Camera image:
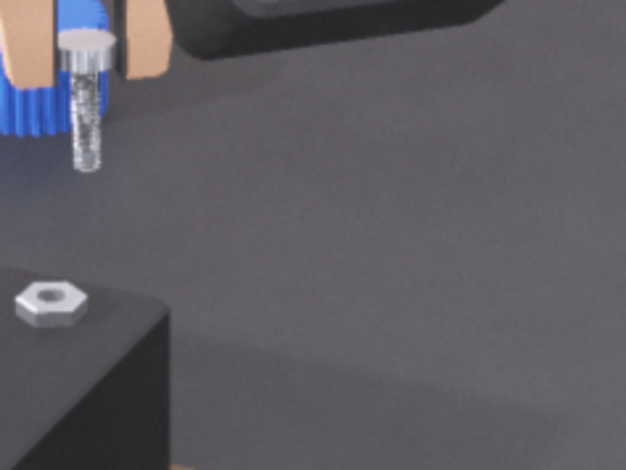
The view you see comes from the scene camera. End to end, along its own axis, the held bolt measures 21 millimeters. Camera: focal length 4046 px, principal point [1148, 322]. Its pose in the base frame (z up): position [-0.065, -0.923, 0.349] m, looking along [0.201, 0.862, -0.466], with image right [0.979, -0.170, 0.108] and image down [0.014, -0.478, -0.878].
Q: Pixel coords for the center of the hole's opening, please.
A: [51, 295]
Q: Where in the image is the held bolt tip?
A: [87, 166]
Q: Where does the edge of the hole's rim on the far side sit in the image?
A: [51, 288]
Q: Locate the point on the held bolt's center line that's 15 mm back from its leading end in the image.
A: [84, 74]
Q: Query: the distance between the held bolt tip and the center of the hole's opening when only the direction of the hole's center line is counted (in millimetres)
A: 26
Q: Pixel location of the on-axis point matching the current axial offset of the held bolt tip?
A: [48, 144]
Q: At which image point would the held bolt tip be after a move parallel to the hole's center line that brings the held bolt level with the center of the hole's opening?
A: [90, 317]
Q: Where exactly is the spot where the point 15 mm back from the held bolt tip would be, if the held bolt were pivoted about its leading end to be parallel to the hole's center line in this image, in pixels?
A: [86, 77]
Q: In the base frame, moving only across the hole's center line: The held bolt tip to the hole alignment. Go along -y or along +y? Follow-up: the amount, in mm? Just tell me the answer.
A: 7 mm +y
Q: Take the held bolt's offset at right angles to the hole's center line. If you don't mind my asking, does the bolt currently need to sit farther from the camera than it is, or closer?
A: farther
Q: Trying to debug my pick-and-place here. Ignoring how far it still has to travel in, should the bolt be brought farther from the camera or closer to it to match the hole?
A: Farther
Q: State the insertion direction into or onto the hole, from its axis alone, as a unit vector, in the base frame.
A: [0.00, 0.00, -1.00]
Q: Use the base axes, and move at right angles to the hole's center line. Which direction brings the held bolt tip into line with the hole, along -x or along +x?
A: -x
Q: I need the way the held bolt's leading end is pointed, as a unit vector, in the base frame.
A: [0.02, -0.06, -1.00]
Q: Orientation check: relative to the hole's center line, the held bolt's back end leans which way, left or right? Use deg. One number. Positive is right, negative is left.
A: -1
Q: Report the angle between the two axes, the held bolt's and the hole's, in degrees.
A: 3
